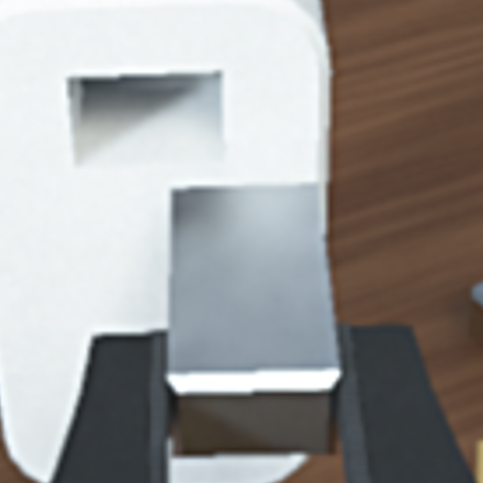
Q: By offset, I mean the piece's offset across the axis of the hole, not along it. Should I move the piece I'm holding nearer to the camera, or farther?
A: I should move it nearer.

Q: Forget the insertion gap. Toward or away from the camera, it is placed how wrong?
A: Too far away from the camera

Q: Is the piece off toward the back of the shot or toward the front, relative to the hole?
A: Toward the back

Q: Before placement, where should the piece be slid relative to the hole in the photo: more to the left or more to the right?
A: It should be slid more to the left.

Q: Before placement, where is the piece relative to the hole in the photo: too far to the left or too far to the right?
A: It's too far to the right.
